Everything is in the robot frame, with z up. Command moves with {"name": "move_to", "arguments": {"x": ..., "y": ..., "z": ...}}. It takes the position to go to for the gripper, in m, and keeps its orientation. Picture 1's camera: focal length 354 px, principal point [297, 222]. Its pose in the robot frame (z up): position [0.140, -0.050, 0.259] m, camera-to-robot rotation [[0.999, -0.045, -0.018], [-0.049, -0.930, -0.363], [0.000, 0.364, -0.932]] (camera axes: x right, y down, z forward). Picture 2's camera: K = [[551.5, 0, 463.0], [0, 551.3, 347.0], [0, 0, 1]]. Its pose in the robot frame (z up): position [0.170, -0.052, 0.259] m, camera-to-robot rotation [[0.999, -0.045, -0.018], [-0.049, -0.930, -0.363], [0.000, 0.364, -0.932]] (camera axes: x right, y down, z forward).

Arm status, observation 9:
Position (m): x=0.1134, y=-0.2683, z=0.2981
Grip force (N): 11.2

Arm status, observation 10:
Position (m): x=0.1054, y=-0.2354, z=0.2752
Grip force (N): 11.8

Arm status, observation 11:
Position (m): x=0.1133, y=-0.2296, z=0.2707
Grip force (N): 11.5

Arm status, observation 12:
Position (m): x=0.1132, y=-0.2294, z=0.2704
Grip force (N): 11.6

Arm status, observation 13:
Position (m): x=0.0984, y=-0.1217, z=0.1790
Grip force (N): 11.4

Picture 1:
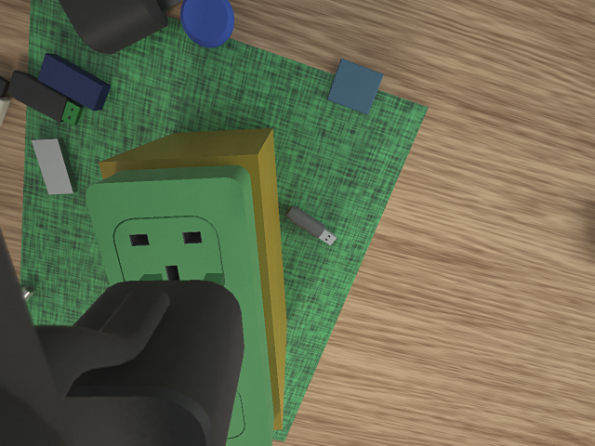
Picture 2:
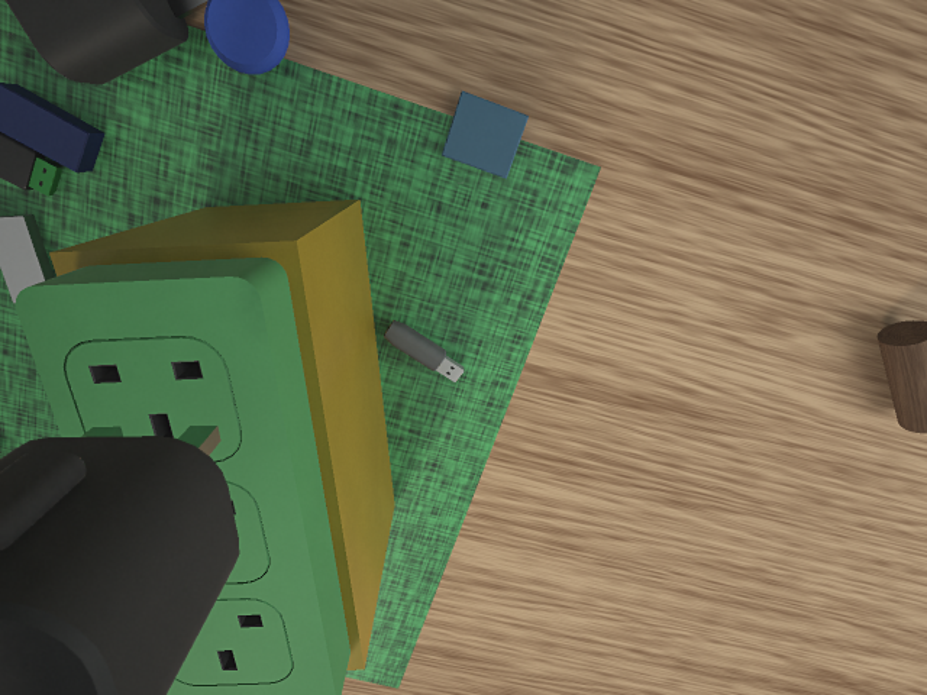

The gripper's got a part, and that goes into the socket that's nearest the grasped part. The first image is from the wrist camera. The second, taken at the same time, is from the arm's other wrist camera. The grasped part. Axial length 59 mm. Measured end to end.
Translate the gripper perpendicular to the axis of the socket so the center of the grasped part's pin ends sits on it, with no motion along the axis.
{"name": "move_to", "arguments": {"x": 0.0845, "y": -0.1163, "z": 0.1790}}
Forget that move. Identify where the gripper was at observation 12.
x=0.1132, y=-0.2294, z=0.2704
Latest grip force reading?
11.4 N
